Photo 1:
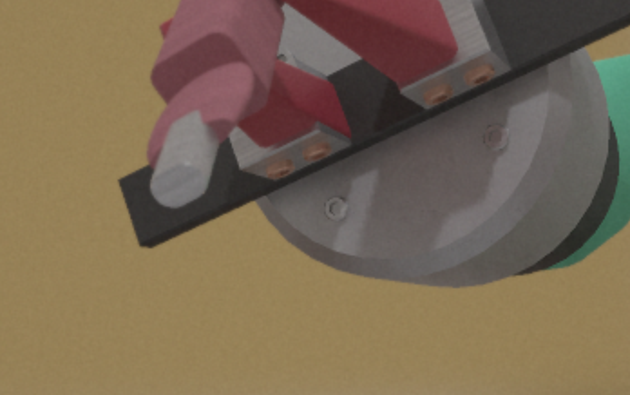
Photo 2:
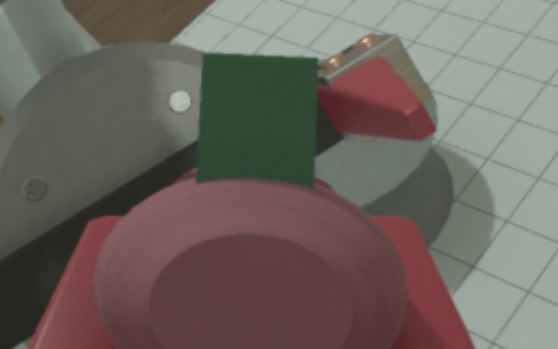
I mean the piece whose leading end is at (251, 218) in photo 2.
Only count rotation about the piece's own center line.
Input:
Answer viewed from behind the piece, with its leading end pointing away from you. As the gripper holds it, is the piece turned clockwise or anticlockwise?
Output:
Clockwise

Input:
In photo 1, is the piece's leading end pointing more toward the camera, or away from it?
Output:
Toward
